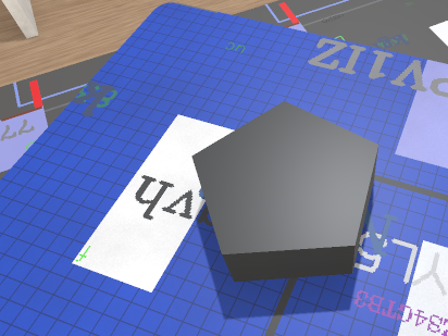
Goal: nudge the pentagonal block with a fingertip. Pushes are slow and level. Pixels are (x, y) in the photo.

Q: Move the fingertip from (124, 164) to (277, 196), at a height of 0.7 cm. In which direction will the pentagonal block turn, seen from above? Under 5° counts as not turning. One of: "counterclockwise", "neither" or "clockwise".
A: neither
